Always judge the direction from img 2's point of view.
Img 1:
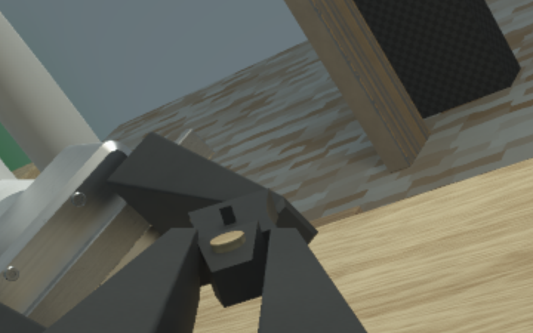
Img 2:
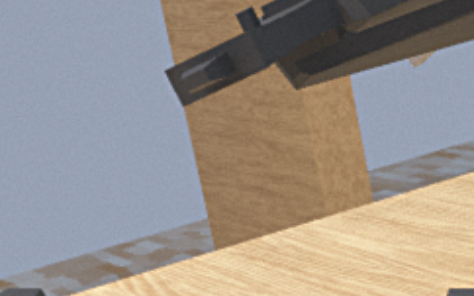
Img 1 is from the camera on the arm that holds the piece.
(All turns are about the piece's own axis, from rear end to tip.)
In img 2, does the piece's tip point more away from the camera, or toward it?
Toward
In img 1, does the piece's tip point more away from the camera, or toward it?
Away
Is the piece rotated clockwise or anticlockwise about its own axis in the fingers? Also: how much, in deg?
16.7° clockwise
